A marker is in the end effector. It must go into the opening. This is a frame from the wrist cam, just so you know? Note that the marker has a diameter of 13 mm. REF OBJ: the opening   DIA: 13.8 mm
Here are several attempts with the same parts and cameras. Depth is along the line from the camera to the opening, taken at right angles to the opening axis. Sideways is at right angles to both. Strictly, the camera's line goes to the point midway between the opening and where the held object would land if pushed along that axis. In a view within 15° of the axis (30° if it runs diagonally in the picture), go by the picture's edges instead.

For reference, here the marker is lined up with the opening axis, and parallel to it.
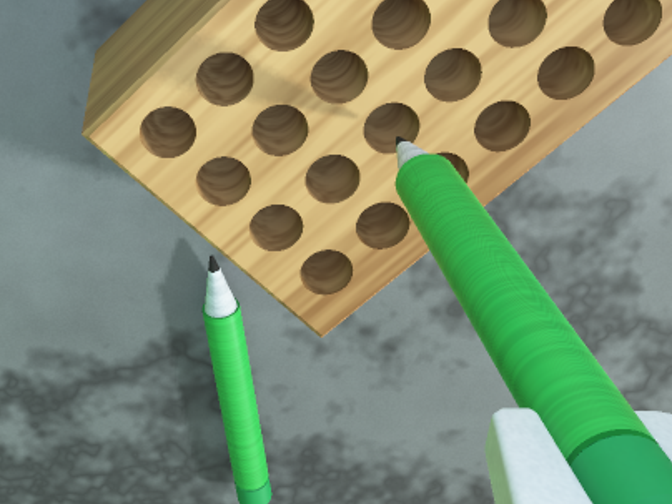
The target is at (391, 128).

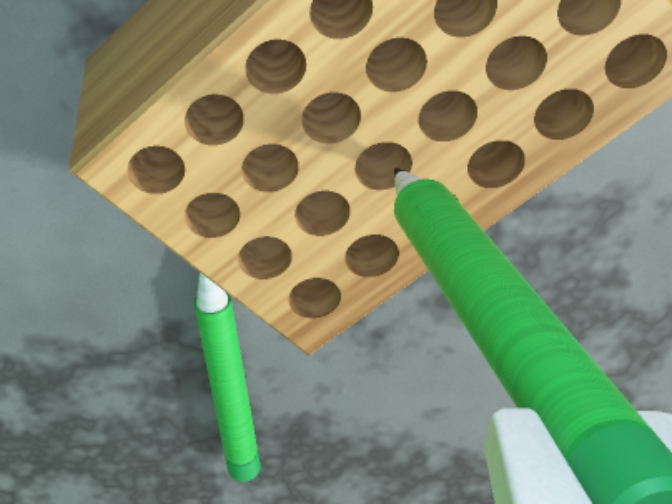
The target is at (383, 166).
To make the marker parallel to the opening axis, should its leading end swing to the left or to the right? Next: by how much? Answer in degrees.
right, 5°

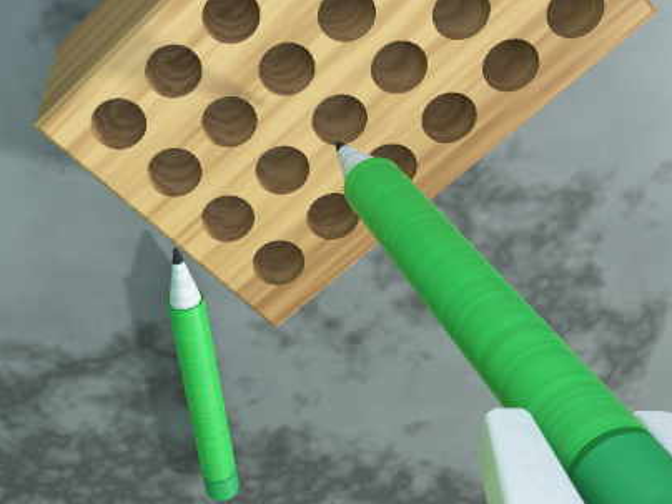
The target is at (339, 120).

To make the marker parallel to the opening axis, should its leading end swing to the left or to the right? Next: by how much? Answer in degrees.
right, 8°

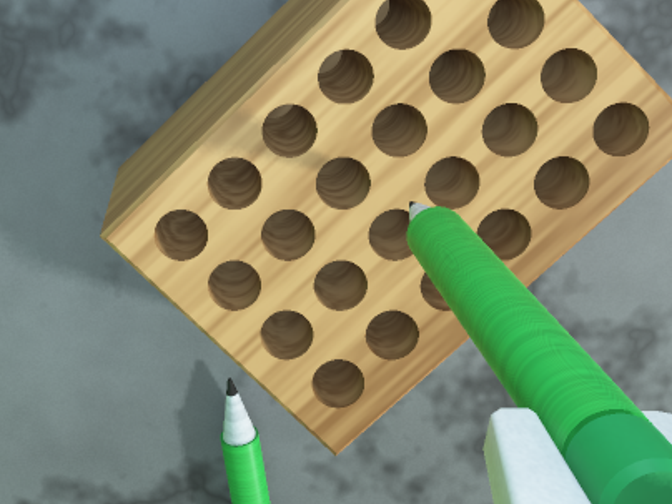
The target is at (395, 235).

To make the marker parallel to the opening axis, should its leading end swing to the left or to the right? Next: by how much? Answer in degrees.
0°

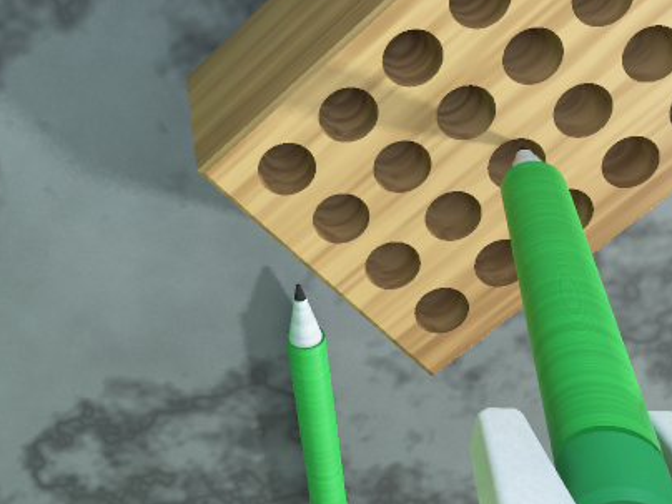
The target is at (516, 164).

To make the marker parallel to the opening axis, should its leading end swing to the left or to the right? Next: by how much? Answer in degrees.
left, 12°
